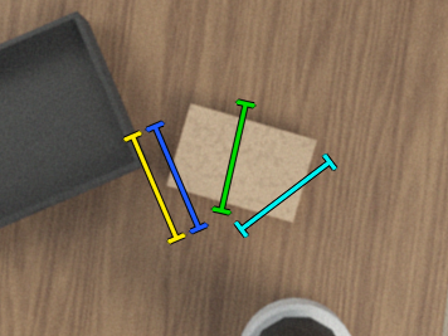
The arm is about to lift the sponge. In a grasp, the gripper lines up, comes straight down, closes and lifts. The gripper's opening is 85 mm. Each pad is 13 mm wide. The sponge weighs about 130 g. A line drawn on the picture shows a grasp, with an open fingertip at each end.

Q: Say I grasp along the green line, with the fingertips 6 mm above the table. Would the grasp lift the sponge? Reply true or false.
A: true
